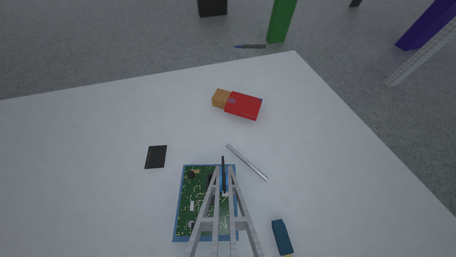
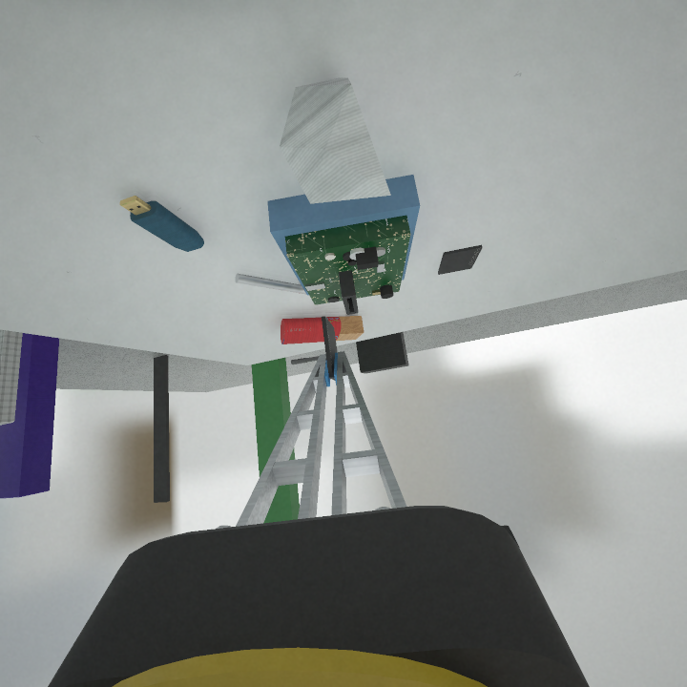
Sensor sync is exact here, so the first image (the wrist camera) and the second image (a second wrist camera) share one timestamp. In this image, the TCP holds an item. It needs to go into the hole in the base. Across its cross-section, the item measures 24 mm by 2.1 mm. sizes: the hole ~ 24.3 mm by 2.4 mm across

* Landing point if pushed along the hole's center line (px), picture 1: [223, 181]
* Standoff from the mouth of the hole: 5 mm

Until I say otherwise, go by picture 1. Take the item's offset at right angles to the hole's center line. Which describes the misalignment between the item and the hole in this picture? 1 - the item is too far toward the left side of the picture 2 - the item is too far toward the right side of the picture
2

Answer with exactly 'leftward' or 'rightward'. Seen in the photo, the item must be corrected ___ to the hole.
leftward
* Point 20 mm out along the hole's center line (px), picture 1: [207, 182]
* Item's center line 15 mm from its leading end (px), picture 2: [331, 348]
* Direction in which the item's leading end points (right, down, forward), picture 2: [-0.13, -0.97, 0.22]
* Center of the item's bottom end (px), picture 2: [328, 322]
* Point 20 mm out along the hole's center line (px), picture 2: [356, 342]

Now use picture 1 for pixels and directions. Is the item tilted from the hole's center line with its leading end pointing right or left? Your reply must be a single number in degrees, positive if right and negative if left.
0

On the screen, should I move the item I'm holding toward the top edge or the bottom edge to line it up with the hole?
bottom

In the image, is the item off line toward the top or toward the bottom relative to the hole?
Toward the top
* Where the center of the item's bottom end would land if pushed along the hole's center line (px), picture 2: [326, 313]
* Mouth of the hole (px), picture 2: [350, 306]
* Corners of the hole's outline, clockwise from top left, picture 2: [346, 298], [351, 298], [354, 312], [350, 313]
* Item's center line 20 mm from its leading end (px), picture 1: [223, 174]
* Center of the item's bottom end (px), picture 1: [223, 180]
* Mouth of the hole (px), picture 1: [209, 187]

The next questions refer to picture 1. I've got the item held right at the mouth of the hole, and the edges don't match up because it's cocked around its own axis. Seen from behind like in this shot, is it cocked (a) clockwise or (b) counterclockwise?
b

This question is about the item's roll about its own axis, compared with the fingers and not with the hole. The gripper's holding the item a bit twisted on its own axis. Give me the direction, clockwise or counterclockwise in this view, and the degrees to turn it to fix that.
Clockwise, 4°

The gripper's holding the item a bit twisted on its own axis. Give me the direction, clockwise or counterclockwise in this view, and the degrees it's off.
Counterclockwise, 4°

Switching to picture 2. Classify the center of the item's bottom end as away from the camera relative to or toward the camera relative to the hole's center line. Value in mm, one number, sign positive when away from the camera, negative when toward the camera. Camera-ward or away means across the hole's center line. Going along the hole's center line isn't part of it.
6

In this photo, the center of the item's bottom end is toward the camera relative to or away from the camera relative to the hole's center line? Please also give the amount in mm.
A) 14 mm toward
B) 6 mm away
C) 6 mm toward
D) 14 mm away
B
